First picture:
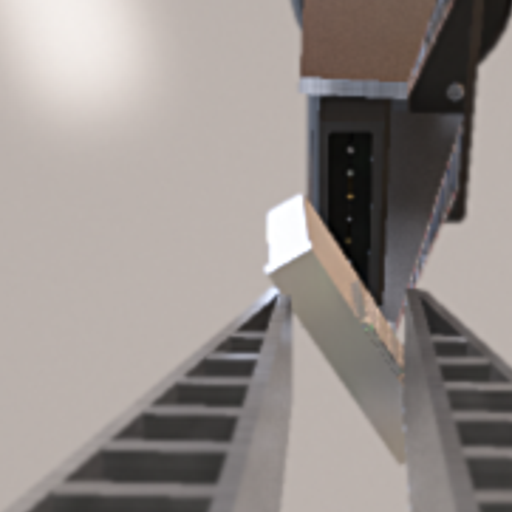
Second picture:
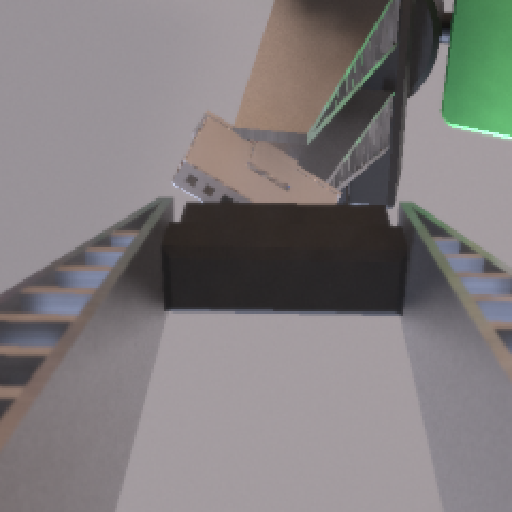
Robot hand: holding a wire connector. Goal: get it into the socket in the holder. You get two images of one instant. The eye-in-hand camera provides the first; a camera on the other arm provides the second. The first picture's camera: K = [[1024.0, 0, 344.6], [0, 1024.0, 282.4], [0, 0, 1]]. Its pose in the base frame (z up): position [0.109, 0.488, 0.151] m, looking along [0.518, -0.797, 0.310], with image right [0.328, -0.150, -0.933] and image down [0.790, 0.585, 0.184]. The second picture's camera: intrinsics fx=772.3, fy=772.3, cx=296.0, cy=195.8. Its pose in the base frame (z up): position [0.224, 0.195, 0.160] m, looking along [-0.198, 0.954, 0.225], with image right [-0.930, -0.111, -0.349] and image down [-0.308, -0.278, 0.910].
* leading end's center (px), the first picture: x=343, y=290
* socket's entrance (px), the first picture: x=349, y=234
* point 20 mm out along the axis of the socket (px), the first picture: x=347, y=294
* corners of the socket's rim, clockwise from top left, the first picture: x=328, y=130, x=373, y=131, x=367, y=326, x=326, y=325
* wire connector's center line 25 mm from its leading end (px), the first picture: x=357, y=361
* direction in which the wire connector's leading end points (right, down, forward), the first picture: [-0.08, -0.41, 0.91]
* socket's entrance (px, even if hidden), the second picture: x=285, y=226
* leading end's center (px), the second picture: x=251, y=215
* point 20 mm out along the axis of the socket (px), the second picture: x=286, y=188
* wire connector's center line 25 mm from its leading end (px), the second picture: x=267, y=163
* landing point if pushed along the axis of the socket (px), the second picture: x=249, y=229
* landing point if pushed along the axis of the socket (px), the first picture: x=344, y=271

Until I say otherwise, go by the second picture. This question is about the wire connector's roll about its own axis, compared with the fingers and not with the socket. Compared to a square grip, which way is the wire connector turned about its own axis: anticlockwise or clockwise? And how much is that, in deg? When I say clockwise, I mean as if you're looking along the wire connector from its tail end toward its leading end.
anticlockwise, 31°

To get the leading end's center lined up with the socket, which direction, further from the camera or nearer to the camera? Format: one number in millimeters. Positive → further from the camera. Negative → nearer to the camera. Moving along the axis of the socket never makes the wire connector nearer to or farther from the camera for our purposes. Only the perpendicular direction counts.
-1.1

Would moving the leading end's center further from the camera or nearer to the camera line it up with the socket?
nearer

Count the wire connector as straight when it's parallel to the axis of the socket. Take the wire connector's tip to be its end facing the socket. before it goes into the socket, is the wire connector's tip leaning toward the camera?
no

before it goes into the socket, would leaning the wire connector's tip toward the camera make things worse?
no

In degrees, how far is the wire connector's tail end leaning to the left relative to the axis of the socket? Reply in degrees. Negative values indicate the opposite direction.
-6

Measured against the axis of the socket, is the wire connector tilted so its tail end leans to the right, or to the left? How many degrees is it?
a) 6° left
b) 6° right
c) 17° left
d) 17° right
b

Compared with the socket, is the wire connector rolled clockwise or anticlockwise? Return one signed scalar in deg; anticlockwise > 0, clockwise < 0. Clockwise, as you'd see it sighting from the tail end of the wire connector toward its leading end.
31

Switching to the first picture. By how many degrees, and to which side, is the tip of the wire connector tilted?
5° to the left

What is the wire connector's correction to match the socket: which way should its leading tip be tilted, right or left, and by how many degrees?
Right, 5 degrees
